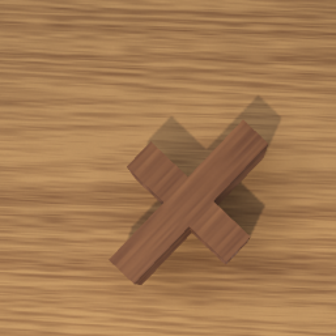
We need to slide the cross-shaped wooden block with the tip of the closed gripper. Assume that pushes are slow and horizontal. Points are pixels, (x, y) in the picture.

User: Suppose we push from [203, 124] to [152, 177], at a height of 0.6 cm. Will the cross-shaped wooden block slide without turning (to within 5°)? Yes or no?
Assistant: No
